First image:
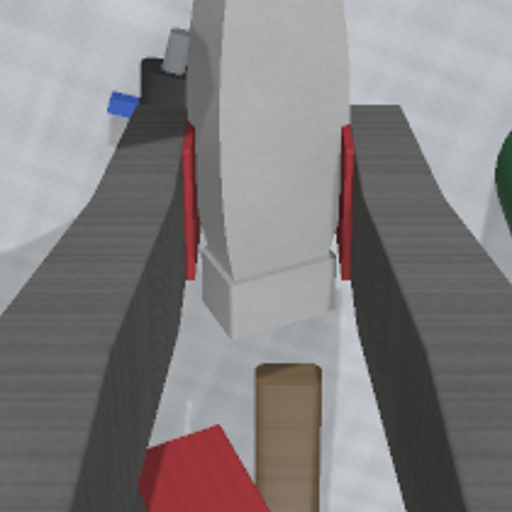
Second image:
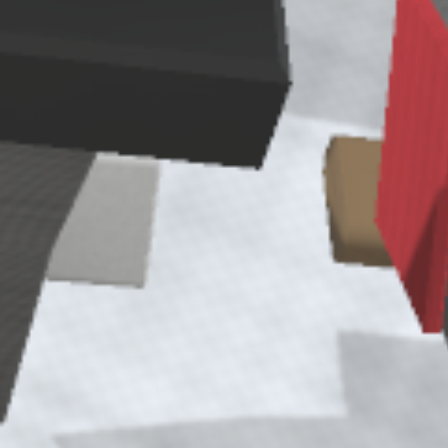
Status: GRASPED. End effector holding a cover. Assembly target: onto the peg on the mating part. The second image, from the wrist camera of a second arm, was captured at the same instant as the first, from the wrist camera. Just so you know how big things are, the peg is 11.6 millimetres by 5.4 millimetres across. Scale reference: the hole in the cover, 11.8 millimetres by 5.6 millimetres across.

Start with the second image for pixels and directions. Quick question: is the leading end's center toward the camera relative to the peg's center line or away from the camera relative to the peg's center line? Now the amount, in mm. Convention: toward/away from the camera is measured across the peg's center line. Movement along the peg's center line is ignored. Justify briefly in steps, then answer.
The second image: leading end at (144, 173), peg at (334, 197)
The first image: leading end at (268, 305), peg at (288, 374)
Let g be the gap along the axis, d the offset away from the second image's camera, and s the offset downward in the second image
s ≈ -0.3 mm
In the second image it looks 15.7 mm out along the axis: 0.97 g + 0.24 d = 15.7
In the first image it looks -3.2 mm across the axis (right is positive): 0.58 d - 0.82 s = -3.2
Solving: g = 17.7 mm, d = -5.9 mm
Final answer: toward, 5.9 mm
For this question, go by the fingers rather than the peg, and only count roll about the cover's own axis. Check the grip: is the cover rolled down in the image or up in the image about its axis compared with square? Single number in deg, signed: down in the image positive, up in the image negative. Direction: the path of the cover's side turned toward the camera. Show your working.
Across its leading end, its midline runs from (136, 236) to (152, 108)
Square in the fingers, that would run from (135, 214) to (154, 129)
So it's rolled about 26° up in the image
Final answer: -26
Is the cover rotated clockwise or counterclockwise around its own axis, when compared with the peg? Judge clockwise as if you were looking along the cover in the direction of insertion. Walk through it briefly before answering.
Across its leading end, its midline runs from (136, 236) to (152, 108)
Matched to the peg, that would run from (135, 214) to (154, 129)
So it's rolled about 26° counterclockwise
Final answer: counterclockwise
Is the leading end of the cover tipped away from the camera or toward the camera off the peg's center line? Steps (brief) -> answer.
If it were straight, the cover would be seen about 81° from end-on
It's seen about 83° from end-on
Its tail end leans 83 - 81 = 2° away from the camera, so its leading end points toward the camera
Final answer: toward
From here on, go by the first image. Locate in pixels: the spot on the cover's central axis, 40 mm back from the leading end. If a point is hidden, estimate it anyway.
(267, 71)
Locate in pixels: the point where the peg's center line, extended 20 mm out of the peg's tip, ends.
(289, 275)
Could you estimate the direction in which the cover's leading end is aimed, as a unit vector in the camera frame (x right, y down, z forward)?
[0.00, 0.95, 0.31]
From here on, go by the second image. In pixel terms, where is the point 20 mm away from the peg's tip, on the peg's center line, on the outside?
(107, 172)
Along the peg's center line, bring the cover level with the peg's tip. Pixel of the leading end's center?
(352, 195)
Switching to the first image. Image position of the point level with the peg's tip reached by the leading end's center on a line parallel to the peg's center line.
(268, 394)
